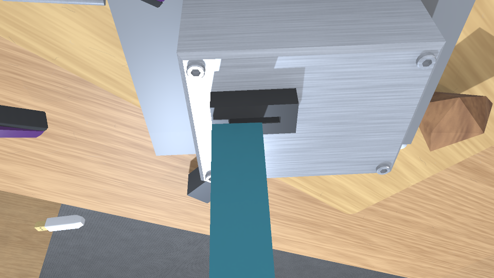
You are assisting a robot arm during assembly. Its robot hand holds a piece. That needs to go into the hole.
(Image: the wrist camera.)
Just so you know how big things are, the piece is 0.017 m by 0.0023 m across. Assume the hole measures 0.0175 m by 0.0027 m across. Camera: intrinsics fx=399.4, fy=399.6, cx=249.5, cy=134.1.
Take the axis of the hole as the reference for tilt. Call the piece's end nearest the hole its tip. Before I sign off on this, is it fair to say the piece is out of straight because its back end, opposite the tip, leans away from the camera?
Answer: Yes
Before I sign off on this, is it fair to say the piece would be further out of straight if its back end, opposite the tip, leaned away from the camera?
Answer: Yes
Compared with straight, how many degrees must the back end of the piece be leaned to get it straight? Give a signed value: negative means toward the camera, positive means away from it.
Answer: -3.5°
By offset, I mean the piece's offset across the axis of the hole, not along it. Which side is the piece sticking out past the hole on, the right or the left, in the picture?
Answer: left
